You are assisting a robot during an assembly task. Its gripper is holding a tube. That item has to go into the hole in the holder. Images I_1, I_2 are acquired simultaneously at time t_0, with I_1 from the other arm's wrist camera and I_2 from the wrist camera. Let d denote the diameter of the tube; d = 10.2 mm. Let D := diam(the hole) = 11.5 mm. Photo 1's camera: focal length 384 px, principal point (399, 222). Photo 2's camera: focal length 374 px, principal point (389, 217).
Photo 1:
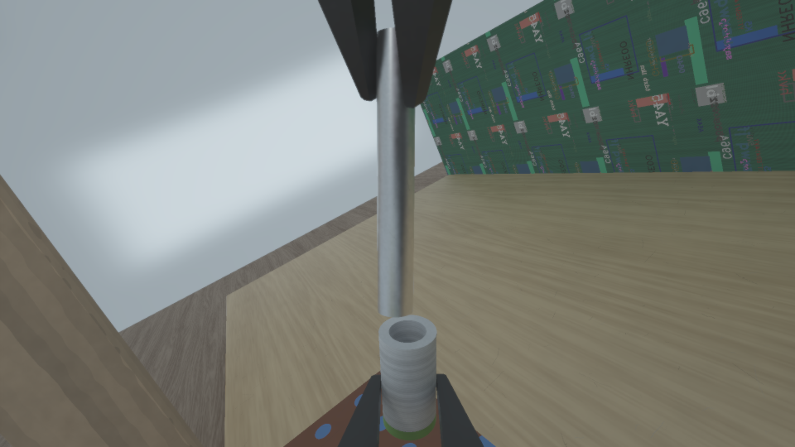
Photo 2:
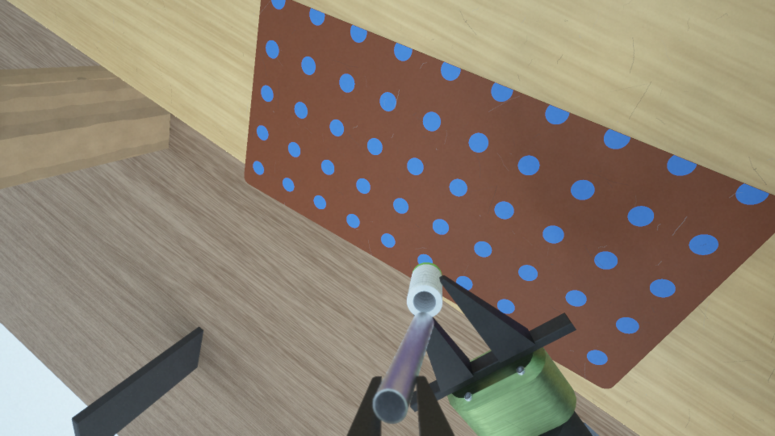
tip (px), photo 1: (395, 310)
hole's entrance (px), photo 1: (407, 330)
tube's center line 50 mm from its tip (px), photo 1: (395, 131)
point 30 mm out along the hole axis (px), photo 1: (405, 240)
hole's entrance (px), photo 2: (424, 301)
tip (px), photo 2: (423, 322)
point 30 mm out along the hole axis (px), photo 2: (421, 332)
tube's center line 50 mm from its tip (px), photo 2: (405, 368)
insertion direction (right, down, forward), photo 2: [0.13, -0.22, 0.97]
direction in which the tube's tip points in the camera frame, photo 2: [0.21, -0.05, 0.98]
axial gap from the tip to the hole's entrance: 10.4 mm
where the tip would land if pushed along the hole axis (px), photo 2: (424, 312)
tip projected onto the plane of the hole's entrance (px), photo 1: (396, 340)
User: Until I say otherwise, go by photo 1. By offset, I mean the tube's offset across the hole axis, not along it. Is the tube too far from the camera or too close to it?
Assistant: Too close to the camera, by 4.6 mm.
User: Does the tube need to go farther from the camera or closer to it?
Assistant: Farther from the camera, by 4.6 mm.
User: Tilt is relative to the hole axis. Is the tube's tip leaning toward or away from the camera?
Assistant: It's leaning toward the camera.
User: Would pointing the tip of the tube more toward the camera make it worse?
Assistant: Yes
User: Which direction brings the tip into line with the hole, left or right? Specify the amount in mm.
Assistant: right, 3.4 mm
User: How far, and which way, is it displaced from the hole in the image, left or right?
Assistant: 3.4 mm left
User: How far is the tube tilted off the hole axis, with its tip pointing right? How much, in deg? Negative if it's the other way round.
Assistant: -2
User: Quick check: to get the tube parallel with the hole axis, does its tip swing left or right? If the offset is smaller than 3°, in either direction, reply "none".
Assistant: none
